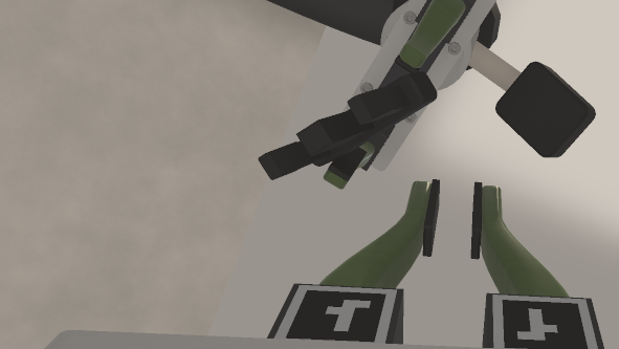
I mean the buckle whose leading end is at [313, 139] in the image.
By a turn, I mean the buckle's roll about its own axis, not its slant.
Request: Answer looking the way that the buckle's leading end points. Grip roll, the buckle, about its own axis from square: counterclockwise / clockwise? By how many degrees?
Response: 24° counterclockwise
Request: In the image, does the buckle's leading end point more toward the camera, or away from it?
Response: Toward
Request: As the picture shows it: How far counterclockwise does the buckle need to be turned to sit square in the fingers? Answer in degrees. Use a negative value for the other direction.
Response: 24
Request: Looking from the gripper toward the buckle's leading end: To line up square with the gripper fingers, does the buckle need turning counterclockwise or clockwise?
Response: Clockwise
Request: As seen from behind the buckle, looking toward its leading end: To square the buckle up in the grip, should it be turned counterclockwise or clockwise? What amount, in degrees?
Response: 24° clockwise
